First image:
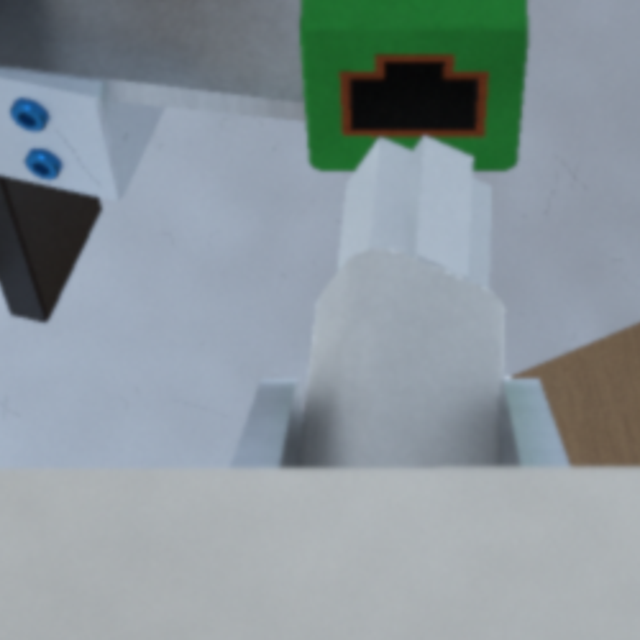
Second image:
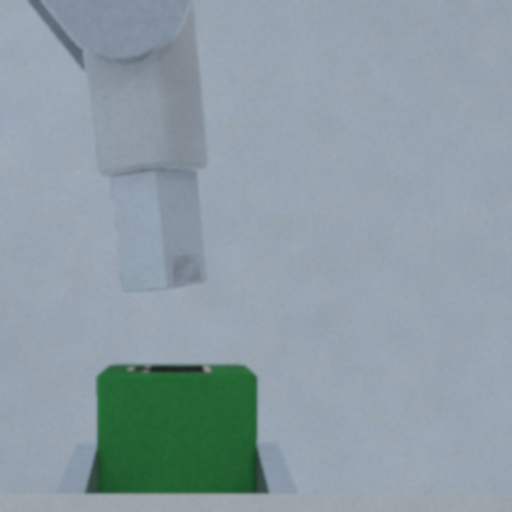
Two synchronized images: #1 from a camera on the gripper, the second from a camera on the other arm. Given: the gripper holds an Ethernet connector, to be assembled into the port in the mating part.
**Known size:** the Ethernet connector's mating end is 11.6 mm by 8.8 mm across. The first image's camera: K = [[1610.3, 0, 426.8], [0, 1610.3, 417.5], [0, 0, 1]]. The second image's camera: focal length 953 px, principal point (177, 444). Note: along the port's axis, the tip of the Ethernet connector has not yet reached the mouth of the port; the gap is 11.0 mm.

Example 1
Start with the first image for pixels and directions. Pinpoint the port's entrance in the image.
(413, 104)
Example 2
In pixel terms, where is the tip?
(419, 182)
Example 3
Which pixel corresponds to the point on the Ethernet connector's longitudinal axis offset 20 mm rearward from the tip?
(407, 349)
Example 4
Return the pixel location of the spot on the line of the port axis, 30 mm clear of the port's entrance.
(416, 363)
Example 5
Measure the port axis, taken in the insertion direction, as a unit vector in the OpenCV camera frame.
[-0.01, -0.85, 0.53]
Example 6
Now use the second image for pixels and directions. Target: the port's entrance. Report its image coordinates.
(177, 369)
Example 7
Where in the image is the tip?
(166, 287)
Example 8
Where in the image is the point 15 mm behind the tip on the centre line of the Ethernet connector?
(154, 172)
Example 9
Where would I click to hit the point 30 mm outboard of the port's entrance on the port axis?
(177, 140)
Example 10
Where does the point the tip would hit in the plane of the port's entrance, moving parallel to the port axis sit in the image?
(166, 368)
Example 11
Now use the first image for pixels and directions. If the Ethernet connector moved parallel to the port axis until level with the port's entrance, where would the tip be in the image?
(418, 93)
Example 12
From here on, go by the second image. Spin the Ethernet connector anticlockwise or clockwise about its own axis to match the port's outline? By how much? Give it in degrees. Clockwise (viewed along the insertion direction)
28° anticlockwise
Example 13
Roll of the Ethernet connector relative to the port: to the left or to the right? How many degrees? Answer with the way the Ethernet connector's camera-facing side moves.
28° left
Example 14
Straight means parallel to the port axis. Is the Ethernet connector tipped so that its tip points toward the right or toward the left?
Its tip points toward the right.
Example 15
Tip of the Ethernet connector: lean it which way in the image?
Left
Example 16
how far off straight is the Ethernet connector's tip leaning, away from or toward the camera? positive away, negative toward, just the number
+3°
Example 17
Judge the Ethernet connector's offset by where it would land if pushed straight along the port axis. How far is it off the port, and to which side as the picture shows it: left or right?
1 mm to the left
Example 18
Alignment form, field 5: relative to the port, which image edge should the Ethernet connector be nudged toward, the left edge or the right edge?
Right edge
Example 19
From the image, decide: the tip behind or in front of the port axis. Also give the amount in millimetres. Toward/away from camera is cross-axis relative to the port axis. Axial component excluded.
0 mm
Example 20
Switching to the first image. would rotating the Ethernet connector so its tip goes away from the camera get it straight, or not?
no
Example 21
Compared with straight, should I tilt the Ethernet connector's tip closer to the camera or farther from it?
Closer to the camera.
